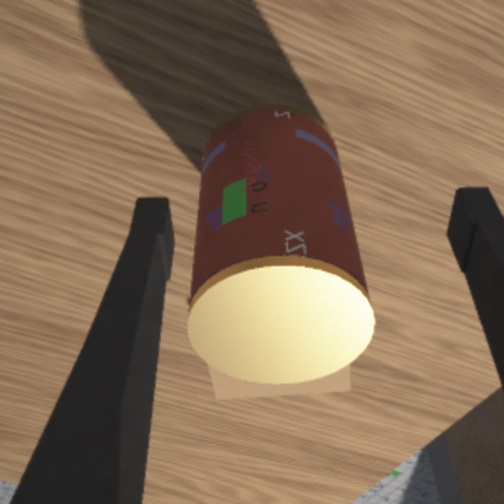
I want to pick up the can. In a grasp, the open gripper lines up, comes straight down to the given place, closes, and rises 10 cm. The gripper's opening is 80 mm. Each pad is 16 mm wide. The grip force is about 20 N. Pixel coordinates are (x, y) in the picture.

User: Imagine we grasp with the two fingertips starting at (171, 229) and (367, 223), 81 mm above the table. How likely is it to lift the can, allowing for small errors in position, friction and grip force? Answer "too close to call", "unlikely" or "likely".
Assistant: too close to call
